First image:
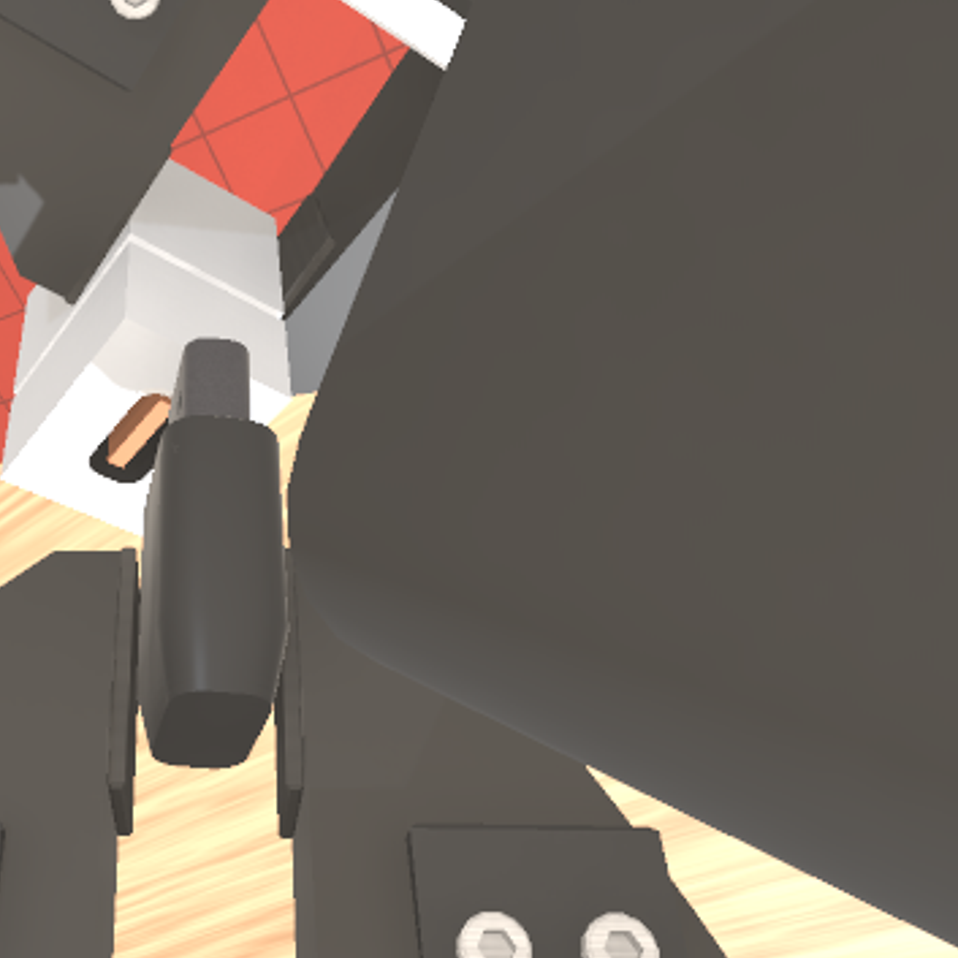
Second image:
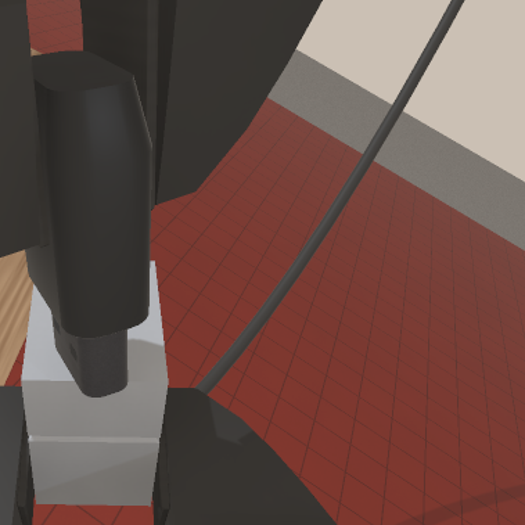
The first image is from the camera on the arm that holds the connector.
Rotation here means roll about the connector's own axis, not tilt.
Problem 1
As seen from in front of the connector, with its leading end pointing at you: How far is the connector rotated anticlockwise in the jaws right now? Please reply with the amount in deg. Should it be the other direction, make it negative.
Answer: 10
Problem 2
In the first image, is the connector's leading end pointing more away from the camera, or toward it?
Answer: Away
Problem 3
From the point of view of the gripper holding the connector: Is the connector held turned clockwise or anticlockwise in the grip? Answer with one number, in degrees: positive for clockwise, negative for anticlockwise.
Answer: 10
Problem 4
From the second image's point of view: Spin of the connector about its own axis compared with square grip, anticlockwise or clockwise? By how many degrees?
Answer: 10 deg clockwise
